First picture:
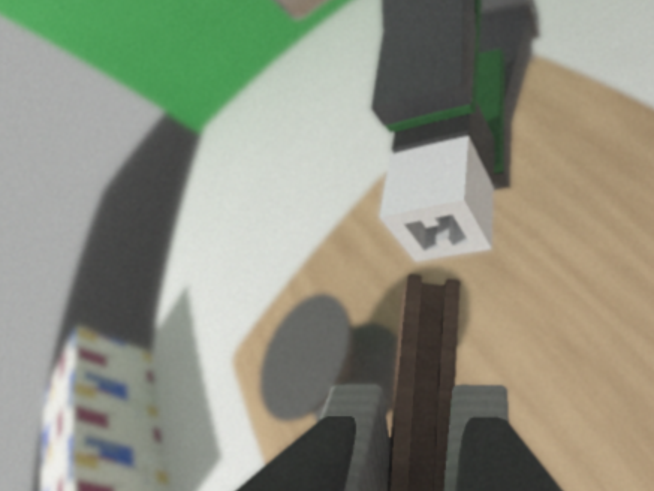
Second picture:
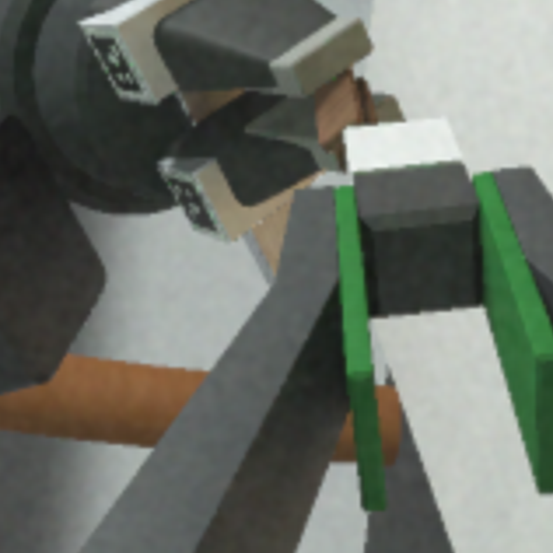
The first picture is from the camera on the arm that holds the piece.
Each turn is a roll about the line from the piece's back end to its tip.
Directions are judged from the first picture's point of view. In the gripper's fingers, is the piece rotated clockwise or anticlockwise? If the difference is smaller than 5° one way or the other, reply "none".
clockwise
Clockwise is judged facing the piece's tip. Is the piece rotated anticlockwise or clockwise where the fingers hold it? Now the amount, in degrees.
anticlockwise, 14°
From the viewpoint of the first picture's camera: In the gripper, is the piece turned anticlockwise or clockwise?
clockwise
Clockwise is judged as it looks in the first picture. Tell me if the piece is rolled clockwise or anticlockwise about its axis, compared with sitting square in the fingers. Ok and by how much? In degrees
clockwise, 14°
